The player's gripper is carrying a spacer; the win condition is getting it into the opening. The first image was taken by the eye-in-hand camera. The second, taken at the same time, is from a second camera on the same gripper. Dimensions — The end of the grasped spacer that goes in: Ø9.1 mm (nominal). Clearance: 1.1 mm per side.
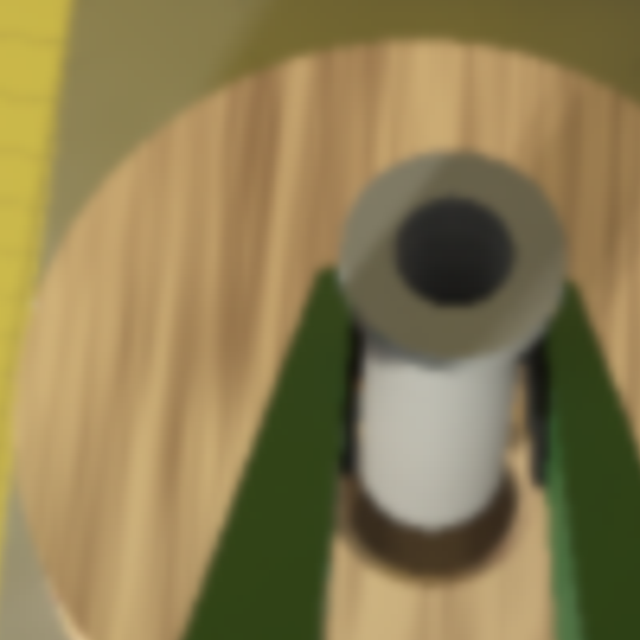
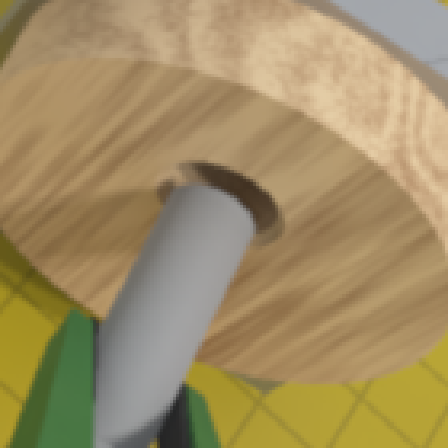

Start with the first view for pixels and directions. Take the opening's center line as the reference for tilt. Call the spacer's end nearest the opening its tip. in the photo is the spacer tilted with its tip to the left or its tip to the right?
left
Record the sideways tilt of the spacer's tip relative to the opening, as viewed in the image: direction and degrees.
Left, 3°
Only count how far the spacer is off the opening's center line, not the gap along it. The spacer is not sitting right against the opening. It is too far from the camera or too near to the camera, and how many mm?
Too far from the camera, by 2 mm.
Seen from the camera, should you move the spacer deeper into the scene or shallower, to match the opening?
Shallower
